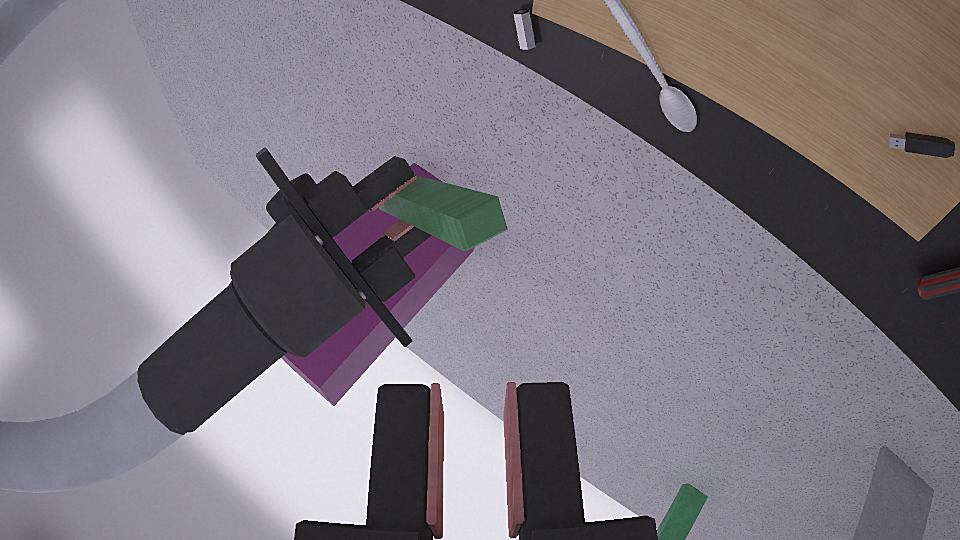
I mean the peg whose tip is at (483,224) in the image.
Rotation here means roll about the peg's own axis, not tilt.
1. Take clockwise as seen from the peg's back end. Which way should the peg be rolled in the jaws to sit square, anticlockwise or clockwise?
clockwise
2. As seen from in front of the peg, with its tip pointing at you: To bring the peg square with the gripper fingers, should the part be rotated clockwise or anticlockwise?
anticlockwise
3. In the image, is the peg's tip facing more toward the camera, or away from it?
toward
